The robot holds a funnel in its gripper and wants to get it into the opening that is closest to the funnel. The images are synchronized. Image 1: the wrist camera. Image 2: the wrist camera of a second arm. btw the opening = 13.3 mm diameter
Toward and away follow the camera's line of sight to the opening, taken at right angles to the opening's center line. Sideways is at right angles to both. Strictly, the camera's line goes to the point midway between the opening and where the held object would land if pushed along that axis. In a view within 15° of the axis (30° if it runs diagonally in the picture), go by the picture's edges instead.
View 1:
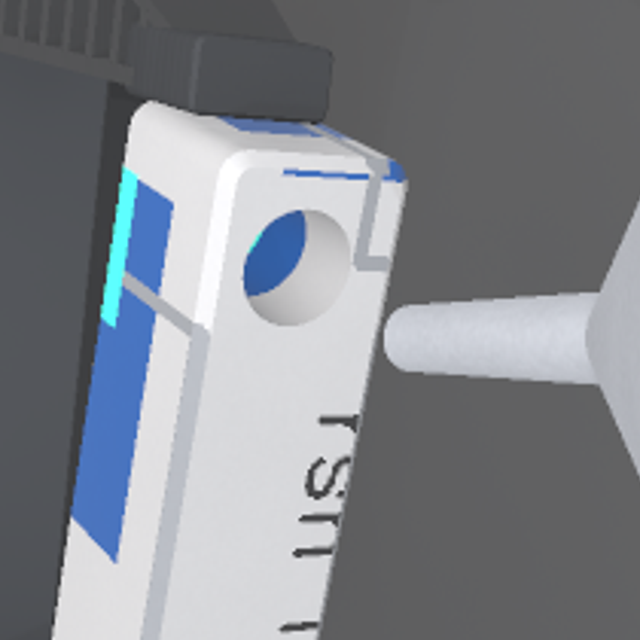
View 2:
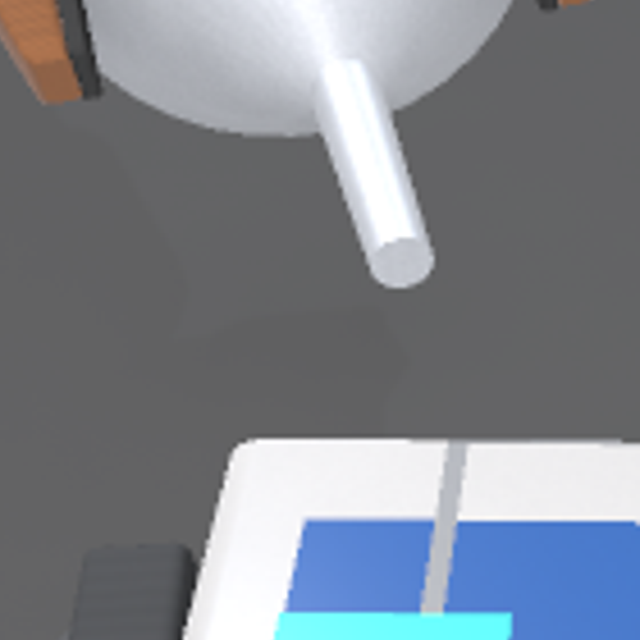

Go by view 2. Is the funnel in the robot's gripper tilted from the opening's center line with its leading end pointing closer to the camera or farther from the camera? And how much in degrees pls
6 degrees closer
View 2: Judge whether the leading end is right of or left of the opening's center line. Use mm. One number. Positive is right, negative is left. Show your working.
Leading end at (402, 262), opening at (389, 508)
Gap along the axis ≈ 28.7 mm
Pushed straight in, it lands at (358, 479)
Its miss has a component of 35.8 px left
Scale that way ≈ 11.41 px/mm
Offset = 35.8 / 11.41 = 3.1 mm
Final answer: -3.1
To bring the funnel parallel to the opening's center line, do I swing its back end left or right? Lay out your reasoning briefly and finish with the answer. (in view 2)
Leading end at (402, 262)
30 mm back along its center line: (346, 92)
If it were straight, that would be at (438, 79)
The difference has a component of 89.2 px left
At about 9.37 px/mm, that's 89.2 / 9.37 = 9.5 mm
Its back end leans asin(9.5 / 30) = 18° that way, so its leading end points right
Final answer: right
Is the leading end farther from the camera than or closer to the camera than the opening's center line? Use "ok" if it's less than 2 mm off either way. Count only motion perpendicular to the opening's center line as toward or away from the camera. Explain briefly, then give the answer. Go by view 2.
View 2: leading end at (402, 262), opening at (389, 508)
View 1: leading end at (410, 338), opening at (298, 268)
Let g be the gap along the axis, d the offset away from view 2's camera, and s the offset to the right in view 2
s ≈ -3.1 mm
In view 2 it looks 24.2 mm out along the axis: 0.77 g - 0.64 d - 0.01 s = 24.2
In view 1 it looks 12.5 mm out along the axis: 0.56 g + 0.61 d + 0.56 s = 12.5
Solving: g = 28.8 mm, d = -3.1 mm
Final answer: closer
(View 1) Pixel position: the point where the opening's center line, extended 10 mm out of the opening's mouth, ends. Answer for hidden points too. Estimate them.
(343, 297)
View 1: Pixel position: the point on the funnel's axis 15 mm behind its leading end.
(508, 338)
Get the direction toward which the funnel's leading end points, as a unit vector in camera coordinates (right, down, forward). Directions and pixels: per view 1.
[-0.58, 0.00, 0.81]
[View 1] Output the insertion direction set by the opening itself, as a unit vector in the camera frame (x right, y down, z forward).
[-0.54, -0.33, 0.78]
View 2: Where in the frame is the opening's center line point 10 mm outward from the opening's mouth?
(404, 427)
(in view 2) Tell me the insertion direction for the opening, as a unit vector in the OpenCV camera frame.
[-0.02, 0.77, -0.63]
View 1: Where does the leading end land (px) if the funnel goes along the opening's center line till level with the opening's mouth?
(269, 248)
